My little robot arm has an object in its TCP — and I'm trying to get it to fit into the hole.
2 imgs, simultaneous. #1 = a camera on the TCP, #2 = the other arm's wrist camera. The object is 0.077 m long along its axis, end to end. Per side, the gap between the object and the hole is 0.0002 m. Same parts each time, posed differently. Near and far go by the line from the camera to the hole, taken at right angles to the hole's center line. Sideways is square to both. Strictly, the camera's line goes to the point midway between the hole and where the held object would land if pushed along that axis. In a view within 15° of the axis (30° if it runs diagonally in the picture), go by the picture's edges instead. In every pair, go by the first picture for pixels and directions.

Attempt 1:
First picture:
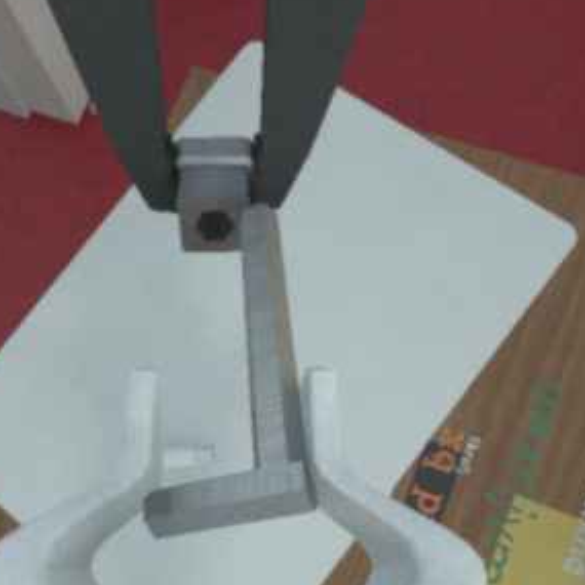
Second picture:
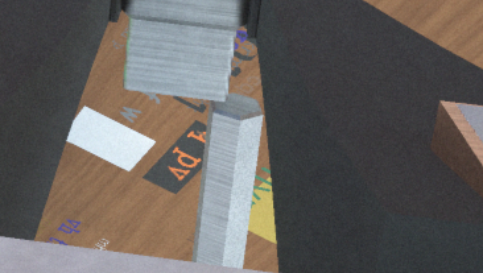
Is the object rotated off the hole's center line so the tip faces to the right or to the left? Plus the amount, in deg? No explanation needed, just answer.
1 degree left
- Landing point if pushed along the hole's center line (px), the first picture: (257, 212)
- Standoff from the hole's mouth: 2.3 mm

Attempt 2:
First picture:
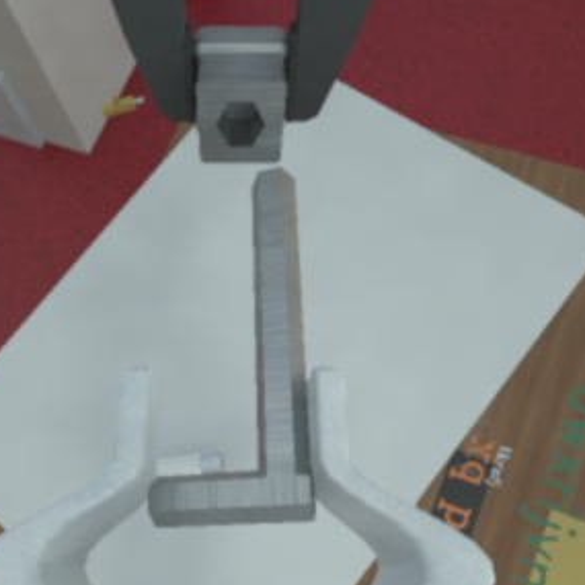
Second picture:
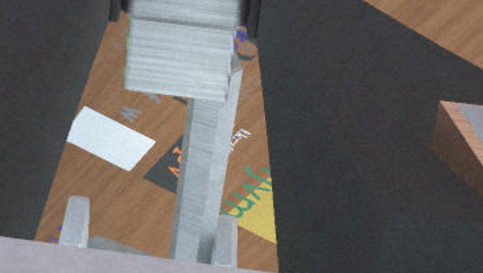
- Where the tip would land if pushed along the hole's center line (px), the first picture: (272, 178)
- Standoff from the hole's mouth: 1.3 mm

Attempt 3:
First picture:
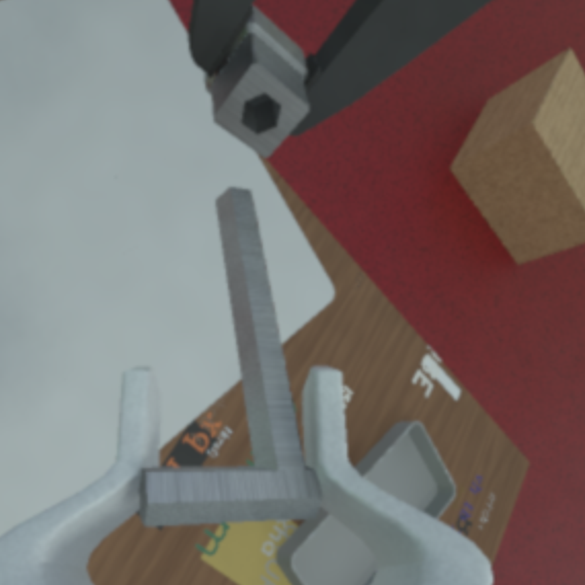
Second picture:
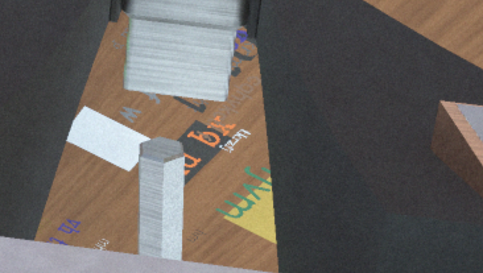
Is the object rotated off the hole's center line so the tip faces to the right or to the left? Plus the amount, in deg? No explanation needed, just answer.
3 degrees left
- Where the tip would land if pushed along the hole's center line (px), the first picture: (229, 145)
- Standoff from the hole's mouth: 21.1 mm

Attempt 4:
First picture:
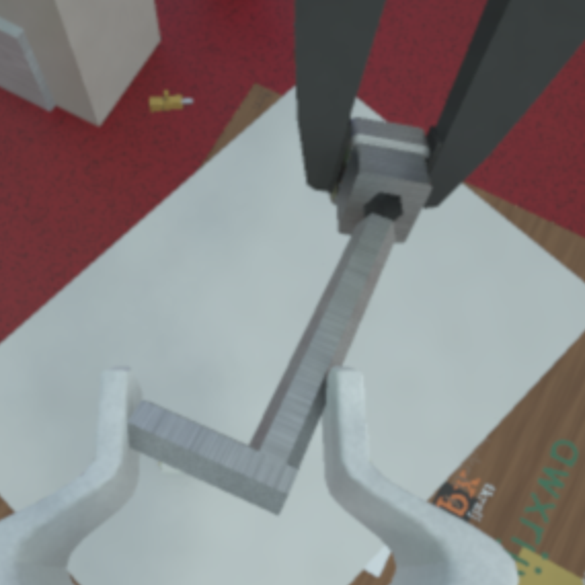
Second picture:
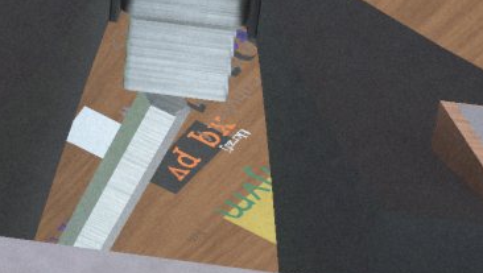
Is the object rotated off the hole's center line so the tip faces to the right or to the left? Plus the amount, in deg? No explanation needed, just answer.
20 degrees right
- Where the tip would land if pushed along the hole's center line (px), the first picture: (374, 216)
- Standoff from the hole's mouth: 5.4 mm

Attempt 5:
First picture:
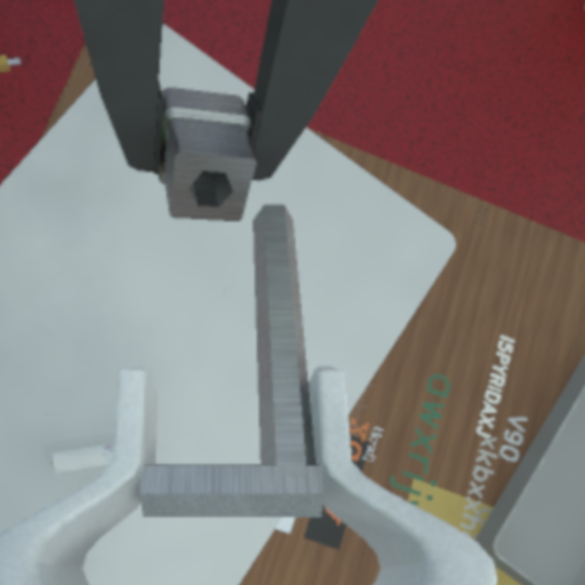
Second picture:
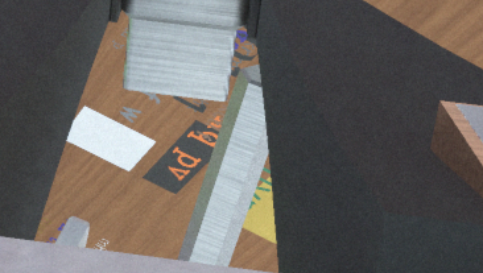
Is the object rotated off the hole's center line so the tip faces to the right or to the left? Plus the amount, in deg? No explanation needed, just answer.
9 degrees right
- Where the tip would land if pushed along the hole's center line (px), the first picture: (272, 216)
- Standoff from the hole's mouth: 0.8 mm

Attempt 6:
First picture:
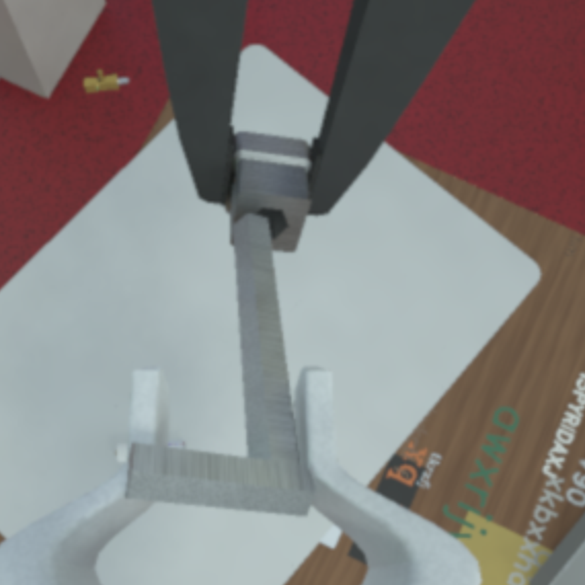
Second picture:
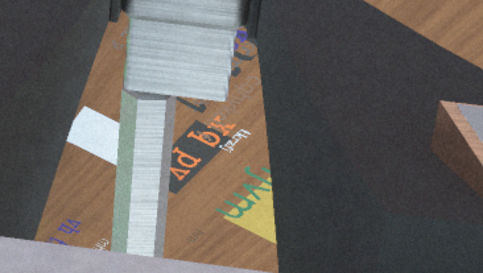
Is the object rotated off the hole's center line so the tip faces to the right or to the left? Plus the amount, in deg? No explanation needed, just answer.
2 degrees left
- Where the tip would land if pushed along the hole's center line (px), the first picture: (251, 221)
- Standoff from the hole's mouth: 3.0 mm
